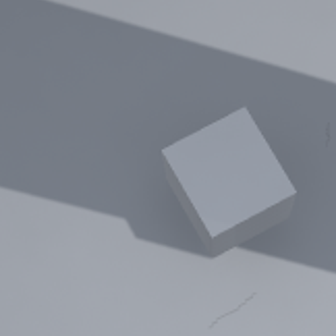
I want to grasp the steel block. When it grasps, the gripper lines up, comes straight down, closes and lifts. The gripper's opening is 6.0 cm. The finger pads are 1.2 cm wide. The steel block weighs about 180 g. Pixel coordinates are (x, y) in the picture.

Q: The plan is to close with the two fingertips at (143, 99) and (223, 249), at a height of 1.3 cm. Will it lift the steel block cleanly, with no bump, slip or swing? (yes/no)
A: yes
